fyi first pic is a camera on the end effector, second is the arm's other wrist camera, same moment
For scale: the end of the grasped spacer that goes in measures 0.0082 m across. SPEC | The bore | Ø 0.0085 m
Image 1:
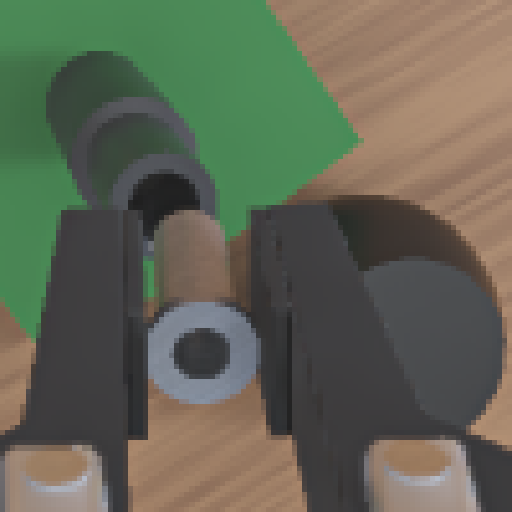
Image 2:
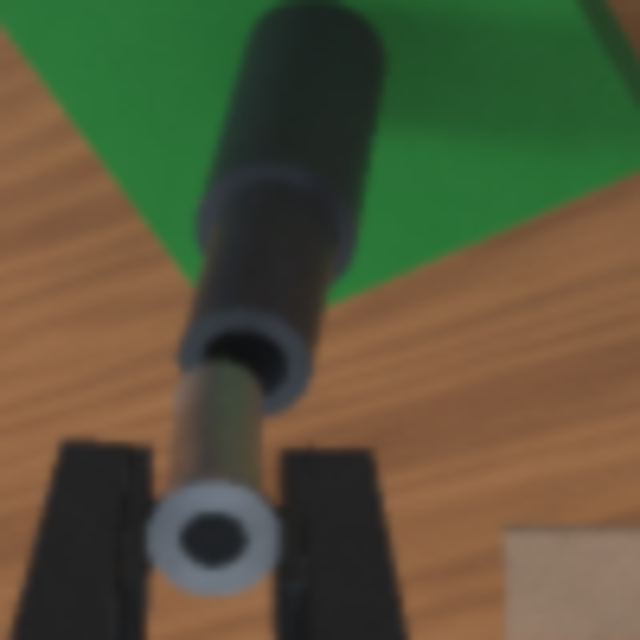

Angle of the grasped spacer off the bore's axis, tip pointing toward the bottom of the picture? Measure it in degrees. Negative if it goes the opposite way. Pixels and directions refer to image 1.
-9

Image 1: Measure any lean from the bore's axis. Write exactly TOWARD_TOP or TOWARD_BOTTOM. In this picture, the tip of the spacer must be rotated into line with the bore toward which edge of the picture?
TOWARD_BOTTOM

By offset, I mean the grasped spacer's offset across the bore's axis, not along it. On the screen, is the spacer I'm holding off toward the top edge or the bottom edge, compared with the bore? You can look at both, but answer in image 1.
bottom

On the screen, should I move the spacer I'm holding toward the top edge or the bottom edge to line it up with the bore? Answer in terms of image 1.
top

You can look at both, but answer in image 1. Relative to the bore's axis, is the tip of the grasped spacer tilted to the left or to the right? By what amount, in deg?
right, 7°

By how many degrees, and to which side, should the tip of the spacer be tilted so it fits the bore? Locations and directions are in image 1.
7° to the left
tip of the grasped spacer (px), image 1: [188, 243]
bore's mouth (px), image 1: [164, 206]
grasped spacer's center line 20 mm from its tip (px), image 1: [199, 334]
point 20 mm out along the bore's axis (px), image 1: [196, 258]
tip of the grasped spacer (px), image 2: [218, 401]
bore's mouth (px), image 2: [244, 364]
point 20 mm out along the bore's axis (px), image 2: [212, 499]
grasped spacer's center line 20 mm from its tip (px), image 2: [214, 516]
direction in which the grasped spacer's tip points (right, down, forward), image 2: [0.12, -0.45, 0.88]
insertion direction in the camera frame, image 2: [0.25, -0.58, 0.78]
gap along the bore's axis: 8.5 mm
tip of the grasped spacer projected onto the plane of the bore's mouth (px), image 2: [231, 346]
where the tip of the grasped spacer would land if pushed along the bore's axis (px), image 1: [175, 222]

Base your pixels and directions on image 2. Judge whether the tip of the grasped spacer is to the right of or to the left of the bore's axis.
left
